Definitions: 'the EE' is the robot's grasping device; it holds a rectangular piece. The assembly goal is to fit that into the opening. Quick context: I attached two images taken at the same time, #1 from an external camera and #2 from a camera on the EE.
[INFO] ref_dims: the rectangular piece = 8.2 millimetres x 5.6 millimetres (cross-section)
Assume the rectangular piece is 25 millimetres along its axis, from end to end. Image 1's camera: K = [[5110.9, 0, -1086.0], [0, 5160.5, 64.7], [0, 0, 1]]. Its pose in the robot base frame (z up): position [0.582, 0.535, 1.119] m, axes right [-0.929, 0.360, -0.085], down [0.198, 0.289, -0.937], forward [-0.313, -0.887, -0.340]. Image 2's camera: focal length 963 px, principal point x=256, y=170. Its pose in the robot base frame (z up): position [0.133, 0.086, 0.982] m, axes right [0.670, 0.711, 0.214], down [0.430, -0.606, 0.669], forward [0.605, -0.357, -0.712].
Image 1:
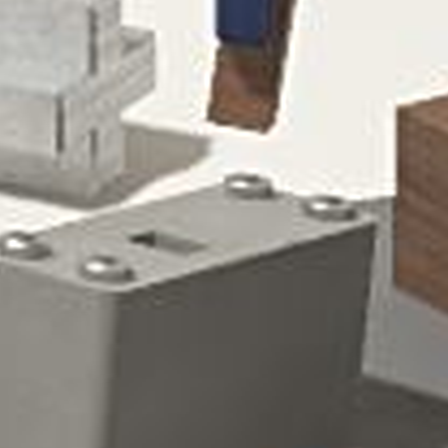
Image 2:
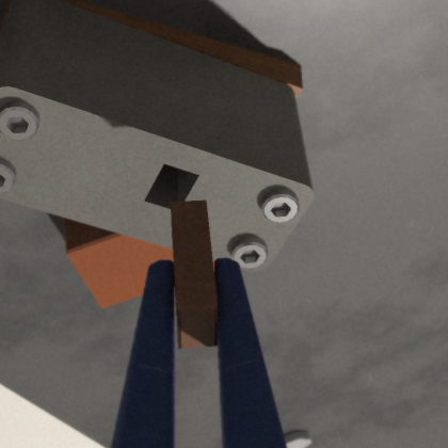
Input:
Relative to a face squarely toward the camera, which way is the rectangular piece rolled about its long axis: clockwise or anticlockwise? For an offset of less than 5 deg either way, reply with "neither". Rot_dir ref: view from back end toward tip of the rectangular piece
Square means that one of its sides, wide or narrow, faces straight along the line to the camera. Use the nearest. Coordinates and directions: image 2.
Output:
neither

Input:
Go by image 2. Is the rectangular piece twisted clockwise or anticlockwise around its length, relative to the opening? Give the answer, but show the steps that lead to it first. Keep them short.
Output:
Across its tip, its midline runs from x=174, y=220 to x=203, y=218
Matched to the opening, that would run from x=175, y=215 to x=202, y=223
So it's rolled about 25° anticlockwise
Final answer: anticlockwise

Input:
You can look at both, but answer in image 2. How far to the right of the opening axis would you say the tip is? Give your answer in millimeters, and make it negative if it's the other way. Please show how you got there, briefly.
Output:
Tip at x=188, y=219, opening at x=171, y=188
Gap along the axis ≈ 17.6 mm
Pushed straight in, it lands at x=186, y=151
Its miss has a component of 15.9 px to the right
Scale that way ≈ 5.7 px/mm
Offset = 15.9 / 5.7 = 2.8 mm
Final answer: 2.8

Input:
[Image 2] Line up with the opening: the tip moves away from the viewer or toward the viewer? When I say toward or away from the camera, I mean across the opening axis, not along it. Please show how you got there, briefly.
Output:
Image 2: tip at x=188, y=219, opening at x=171, y=188
Image 1: tip at x=240, y=124, opening at x=167, y=243
Let g be the gap along the axis, d the offset away from image 2's camera, and s the offset to the right in image 2
s ≈ 2.8 mm
In image 2 it looks 5.0 mm out along the axis: 0.65 g + 0.76 d - 0.01 s = 5.0
In image 1 it looks 15.8 mm out along the axis: 0.96 g + 0.04 d - 0.26 s = 15.8
Solving: g = 17.6 mm, d = -8.4 mm
Final answer: away

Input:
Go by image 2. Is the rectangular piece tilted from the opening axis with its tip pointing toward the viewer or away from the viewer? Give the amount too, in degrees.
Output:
away, 4 deg

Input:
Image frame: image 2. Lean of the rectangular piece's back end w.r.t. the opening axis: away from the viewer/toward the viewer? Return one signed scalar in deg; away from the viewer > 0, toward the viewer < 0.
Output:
-4
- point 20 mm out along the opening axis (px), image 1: x=181, y=92
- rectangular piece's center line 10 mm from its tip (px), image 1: x=252, y=49
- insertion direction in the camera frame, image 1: [-0.03, 0.97, 0.25]
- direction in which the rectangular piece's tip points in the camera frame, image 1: [-0.08, 0.95, 0.29]
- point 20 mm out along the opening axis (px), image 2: x=172, y=267
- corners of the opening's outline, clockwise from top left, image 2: x=164, y=163, x=199, y=175, x=178, y=211, x=143, y=200
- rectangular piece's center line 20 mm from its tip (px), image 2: x=195, y=306
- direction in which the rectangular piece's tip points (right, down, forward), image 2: [-0.11, -0.58, 0.81]
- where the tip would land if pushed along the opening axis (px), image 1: x=227, y=257

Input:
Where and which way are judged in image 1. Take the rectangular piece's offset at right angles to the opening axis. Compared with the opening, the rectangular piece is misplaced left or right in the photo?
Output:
Right

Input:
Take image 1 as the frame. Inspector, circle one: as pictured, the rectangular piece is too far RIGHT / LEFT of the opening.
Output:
Right

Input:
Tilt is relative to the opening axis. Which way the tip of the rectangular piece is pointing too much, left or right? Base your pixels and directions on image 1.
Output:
It points too much to the left.

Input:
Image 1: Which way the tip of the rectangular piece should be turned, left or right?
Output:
It should be turned to the right.
